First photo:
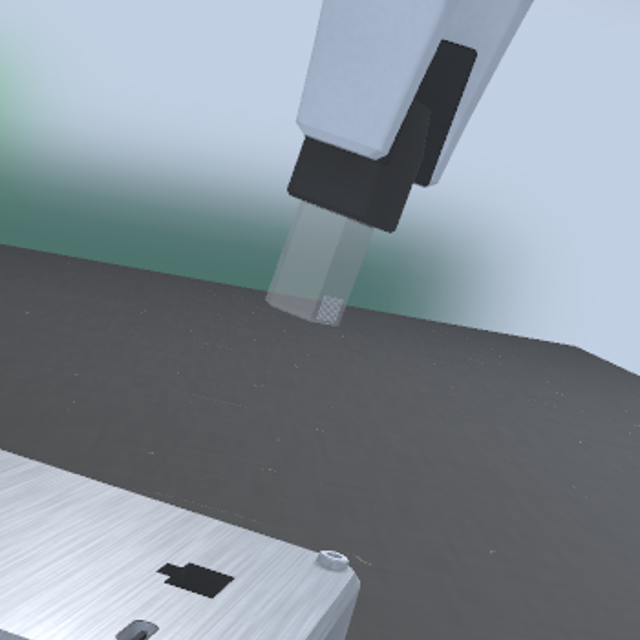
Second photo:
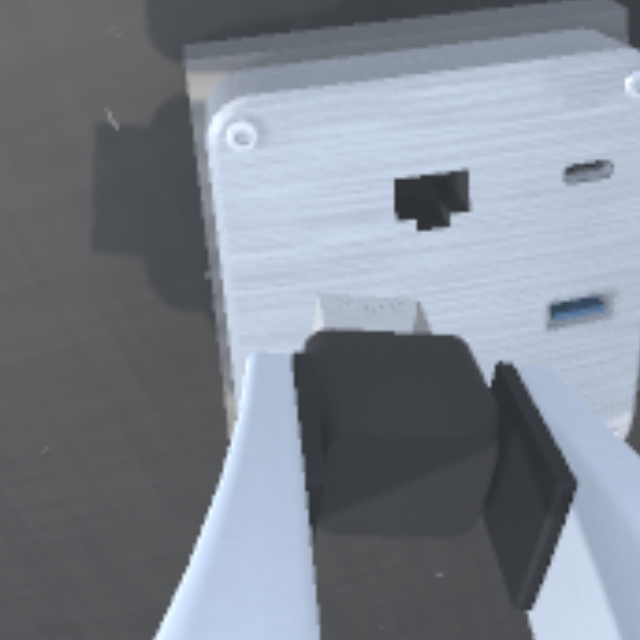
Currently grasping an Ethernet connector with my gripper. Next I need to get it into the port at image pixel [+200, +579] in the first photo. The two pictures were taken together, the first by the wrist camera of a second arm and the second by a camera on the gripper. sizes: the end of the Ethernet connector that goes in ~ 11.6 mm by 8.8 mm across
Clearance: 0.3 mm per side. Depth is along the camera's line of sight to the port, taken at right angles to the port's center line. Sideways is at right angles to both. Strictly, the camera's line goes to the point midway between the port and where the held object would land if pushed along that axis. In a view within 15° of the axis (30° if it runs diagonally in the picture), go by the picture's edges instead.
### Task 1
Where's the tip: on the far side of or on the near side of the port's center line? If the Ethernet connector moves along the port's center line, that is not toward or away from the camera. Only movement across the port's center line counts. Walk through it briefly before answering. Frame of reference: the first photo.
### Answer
The first photo: tip at (304, 316), port at (200, 579)
The second photo: tip at (364, 321), port at (432, 195)
Let g be the gap along the axis, d the offset away from the first photo's camera, and s the offset to the right in the first photo
s ≈ 4.5 mm
In the first photo it looks 40.3 mm out along the axis: 0.95 g + 0.31 d = 40.3
In the second photo it looks -14.3 mm across the axis (right is positive): -0.95 d + 0.31 s = -14.3
Solving: g = 37.0 mm, d = 16.5 mm
So: far side

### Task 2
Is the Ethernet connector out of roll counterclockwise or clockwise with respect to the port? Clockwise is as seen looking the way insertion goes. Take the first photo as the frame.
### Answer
clockwise
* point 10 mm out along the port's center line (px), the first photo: (218, 512)
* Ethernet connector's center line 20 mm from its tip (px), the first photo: (353, 179)
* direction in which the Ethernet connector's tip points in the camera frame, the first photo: [-0.34, 0.91, 0.23]
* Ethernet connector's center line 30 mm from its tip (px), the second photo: (402, 470)
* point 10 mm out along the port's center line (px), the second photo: (448, 220)
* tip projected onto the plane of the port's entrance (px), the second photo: (324, 203)
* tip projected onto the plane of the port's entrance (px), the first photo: (239, 555)
